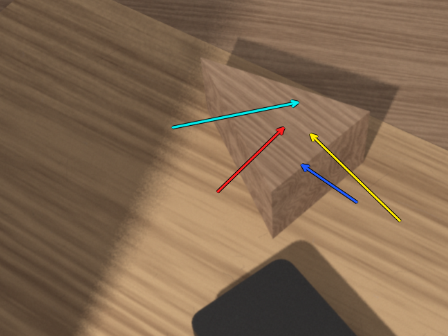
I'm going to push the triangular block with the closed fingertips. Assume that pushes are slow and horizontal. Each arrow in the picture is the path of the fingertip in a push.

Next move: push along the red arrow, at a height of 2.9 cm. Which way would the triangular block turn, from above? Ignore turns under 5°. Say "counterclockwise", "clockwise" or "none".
counterclockwise
